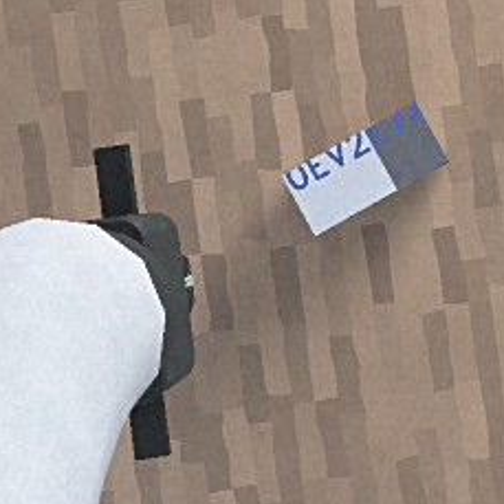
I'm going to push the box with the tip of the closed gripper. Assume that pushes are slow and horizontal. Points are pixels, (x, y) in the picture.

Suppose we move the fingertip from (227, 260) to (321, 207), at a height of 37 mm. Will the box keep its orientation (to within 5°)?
Yes
